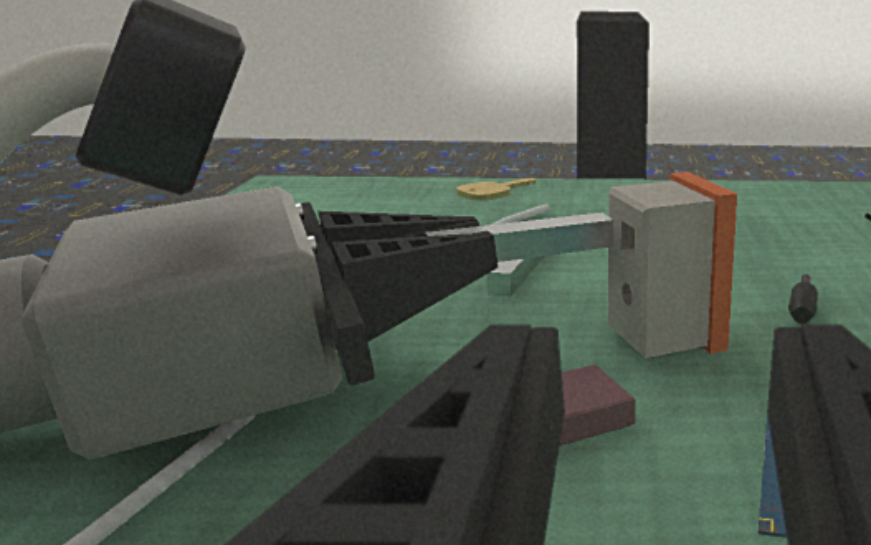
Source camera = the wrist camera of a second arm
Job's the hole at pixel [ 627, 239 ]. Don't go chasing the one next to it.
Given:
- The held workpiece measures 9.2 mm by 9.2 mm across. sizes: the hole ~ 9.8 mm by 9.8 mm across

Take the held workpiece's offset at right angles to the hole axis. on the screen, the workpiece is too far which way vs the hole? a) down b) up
b
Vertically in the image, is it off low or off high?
High
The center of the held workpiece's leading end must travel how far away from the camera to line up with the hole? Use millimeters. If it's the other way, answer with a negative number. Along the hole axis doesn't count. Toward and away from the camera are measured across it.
-15
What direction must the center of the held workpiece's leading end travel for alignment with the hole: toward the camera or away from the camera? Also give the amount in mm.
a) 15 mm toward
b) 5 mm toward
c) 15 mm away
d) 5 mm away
a
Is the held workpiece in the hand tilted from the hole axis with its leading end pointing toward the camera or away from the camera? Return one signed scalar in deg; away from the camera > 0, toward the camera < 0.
0
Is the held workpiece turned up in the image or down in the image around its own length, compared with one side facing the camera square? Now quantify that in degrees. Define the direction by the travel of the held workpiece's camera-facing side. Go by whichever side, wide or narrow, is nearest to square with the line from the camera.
Hard to tell from this view: probably between 8° down and 36° down. A closer look or another angle would help.
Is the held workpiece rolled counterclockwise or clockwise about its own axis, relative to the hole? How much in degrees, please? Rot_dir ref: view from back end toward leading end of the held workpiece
Hard to tell from this view: probably between 21° clockwise and 8° counterclockwise. I'd look again from closer, or from another side.
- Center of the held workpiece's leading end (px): (607, 229)
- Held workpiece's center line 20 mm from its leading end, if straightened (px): (550, 236)
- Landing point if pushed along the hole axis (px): (608, 229)
